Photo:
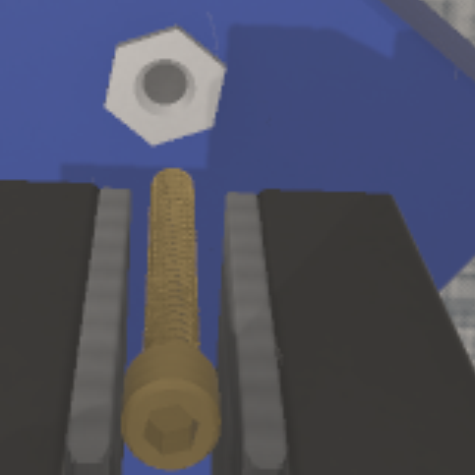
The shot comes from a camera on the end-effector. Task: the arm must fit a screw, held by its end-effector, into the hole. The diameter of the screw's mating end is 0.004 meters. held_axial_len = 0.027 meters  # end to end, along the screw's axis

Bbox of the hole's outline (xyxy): [142, 67, 187, 108]
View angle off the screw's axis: 30 deg
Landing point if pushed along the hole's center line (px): (175, 75)
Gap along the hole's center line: 21 mm
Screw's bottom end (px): (172, 186)
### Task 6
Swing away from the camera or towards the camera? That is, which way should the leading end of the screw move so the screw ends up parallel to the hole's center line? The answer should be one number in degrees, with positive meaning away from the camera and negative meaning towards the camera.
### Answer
-3
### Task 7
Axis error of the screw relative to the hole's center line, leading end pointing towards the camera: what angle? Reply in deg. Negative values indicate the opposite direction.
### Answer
-3
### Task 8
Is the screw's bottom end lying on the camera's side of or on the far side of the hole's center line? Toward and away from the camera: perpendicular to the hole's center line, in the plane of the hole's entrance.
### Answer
Camera's side
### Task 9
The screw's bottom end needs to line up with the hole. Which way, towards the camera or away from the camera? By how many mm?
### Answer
Away, 2 mm
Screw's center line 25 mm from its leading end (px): (171, 401)
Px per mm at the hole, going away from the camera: 8.2
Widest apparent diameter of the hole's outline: 45 px
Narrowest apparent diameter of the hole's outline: 41 px
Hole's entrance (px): (164, 88)
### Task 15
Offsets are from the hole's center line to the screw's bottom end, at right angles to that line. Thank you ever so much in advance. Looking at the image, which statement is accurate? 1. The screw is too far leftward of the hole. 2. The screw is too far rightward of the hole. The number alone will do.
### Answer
2
